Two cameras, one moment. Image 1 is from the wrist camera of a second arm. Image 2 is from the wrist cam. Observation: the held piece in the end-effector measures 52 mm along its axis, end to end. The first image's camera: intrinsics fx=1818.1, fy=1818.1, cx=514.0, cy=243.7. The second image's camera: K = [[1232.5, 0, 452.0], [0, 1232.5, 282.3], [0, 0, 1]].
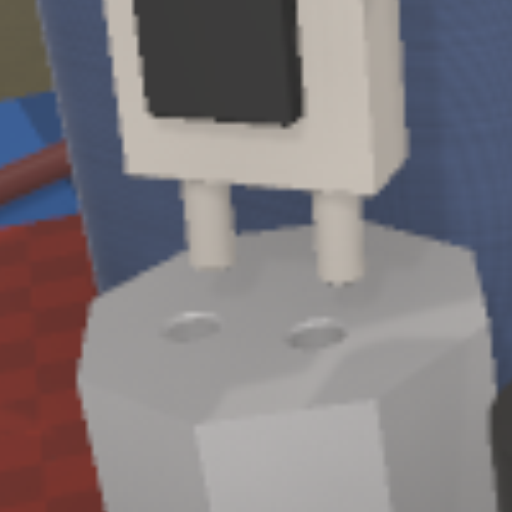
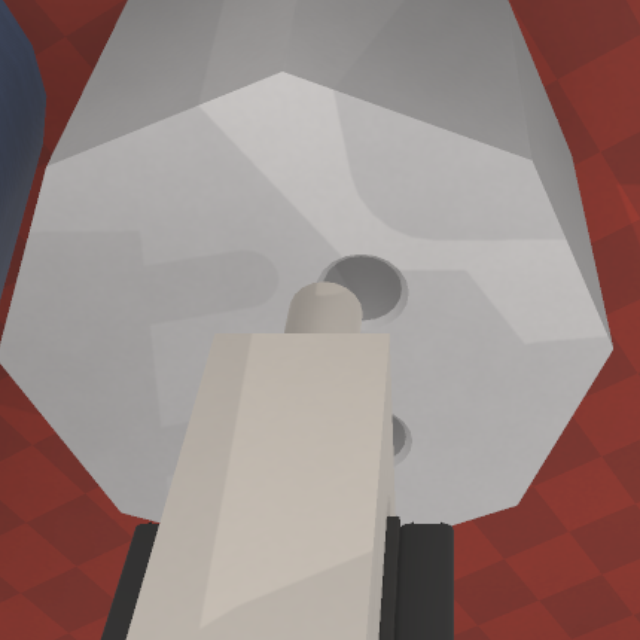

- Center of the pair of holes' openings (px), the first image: (253, 330)
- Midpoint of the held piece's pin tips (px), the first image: (277, 270)
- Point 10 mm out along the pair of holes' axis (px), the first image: (242, 264)
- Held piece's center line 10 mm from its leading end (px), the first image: (271, 201)
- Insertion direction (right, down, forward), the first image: [0.09, 0.90, 0.44]
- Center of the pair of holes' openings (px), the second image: (366, 370)
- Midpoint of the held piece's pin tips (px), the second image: (332, 394)
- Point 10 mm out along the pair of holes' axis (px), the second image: (362, 440)
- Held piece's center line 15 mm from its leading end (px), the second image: (316, 509)
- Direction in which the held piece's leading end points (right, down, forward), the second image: [0.00, -0.53, 0.85]
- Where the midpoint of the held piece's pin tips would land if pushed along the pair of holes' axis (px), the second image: (336, 340)
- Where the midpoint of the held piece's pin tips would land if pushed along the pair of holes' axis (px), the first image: (286, 322)
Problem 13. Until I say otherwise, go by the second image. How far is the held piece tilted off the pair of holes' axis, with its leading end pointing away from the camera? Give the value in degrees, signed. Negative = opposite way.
3
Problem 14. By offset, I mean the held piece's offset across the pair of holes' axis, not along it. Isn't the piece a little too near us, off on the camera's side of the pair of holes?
Yes
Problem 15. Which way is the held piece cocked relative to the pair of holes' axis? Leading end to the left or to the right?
Right
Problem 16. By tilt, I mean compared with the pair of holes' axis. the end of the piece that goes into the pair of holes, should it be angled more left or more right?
left
